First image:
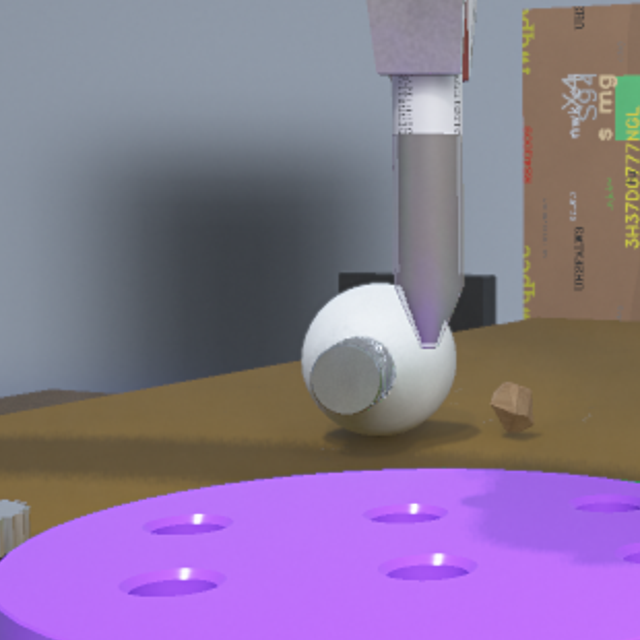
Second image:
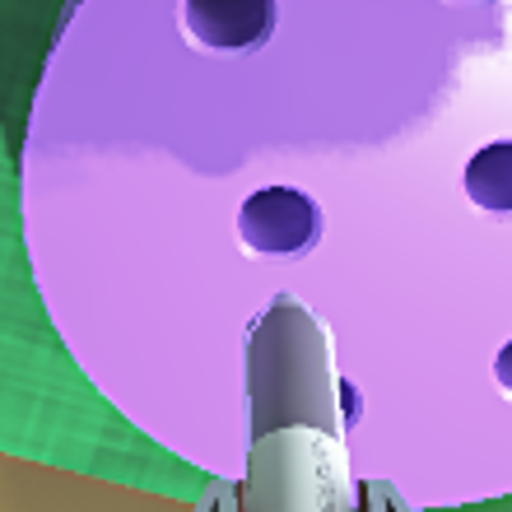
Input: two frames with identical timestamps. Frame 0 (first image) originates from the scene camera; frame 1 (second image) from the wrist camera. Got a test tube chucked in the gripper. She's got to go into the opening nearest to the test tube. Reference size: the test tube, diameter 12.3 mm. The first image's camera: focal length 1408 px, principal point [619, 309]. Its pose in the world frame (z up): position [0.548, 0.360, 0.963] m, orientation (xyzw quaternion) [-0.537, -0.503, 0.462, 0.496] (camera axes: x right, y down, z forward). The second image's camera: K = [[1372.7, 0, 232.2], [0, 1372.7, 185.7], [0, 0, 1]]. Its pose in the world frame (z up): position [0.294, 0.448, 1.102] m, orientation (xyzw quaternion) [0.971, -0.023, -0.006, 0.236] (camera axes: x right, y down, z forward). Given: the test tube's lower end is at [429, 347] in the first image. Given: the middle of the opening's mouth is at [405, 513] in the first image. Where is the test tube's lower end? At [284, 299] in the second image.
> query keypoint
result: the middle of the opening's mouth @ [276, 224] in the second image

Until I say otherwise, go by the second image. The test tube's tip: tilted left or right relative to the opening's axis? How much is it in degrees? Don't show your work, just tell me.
0 degrees

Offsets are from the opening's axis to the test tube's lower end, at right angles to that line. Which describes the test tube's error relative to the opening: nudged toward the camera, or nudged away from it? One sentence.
It's nudged toward the camera.

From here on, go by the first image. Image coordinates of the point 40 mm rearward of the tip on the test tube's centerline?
[427, 122]

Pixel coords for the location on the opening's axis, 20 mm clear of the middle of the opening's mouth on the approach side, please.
[404, 403]

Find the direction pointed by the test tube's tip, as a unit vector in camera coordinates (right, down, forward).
[0.00, 1.00, 0.08]

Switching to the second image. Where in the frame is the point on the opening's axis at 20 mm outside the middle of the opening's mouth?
[280, 288]

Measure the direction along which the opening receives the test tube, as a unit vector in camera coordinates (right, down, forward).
[0.00, -0.46, 0.89]

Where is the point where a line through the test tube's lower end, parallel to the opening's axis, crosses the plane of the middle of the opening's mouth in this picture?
[278, 200]

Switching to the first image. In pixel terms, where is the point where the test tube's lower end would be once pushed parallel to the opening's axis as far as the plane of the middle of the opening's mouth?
[430, 513]
